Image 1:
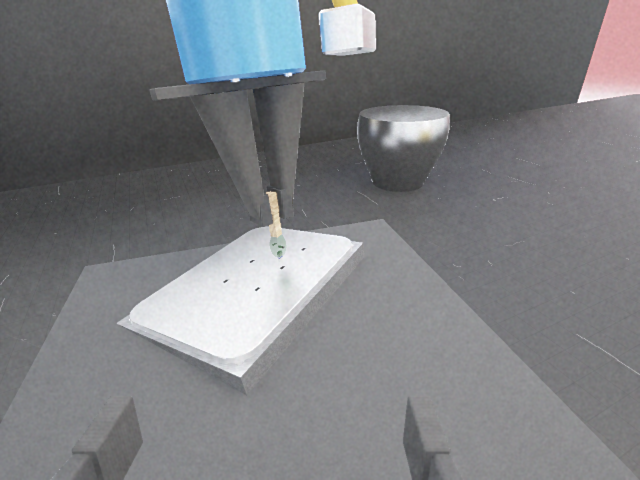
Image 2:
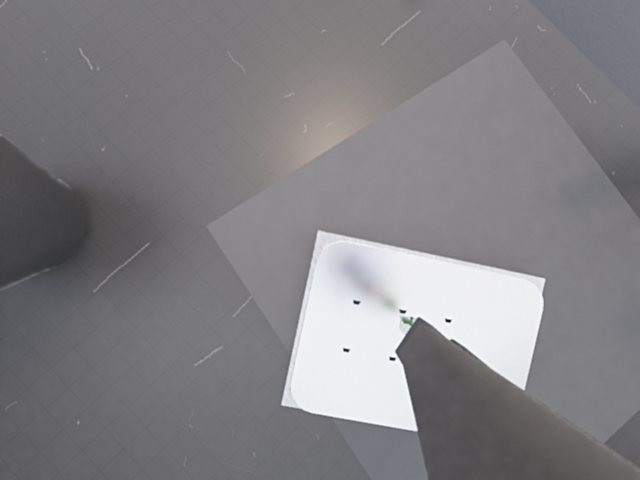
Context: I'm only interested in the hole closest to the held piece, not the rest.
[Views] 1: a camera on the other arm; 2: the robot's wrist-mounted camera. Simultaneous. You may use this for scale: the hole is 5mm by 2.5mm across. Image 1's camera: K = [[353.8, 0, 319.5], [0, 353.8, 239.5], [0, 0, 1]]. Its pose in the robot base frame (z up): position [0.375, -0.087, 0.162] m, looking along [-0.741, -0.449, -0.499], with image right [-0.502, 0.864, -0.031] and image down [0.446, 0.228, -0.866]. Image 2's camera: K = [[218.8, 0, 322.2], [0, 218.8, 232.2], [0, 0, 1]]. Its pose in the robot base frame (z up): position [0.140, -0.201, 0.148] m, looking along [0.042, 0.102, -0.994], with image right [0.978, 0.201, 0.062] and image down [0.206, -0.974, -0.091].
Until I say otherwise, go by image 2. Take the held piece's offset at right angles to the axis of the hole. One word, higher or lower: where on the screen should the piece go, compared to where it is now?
higher
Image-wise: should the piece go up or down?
Up
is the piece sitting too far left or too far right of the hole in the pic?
too far left
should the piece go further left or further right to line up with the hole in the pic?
further right
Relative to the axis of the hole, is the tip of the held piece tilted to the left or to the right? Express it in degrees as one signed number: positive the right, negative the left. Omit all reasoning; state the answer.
0.9
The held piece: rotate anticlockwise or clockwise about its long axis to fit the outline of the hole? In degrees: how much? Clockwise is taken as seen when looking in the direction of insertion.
Hard to tell from this view: probably between 20.0° clockwise and 13.0° anticlockwise. A closer look or another angle would help.
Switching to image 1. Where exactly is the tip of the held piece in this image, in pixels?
(280, 261)
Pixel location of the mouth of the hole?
(282, 267)
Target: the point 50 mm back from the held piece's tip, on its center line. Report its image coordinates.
(270, 197)
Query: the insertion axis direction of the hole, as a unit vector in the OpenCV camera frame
[0.13, 0.89, 0.44]
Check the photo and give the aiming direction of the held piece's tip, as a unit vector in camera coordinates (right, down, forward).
[0.10, 0.89, 0.44]
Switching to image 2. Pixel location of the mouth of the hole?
(402, 311)
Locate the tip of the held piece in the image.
(401, 317)
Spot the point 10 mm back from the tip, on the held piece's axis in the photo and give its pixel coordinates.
(408, 323)
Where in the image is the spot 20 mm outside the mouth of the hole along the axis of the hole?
(418, 326)
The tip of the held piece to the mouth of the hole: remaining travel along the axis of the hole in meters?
0.004 m
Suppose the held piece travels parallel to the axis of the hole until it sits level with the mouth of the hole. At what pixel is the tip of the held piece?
(399, 314)
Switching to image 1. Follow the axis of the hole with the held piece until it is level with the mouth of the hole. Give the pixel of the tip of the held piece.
(281, 265)
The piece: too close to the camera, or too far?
Too far
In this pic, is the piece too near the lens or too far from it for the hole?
Too far
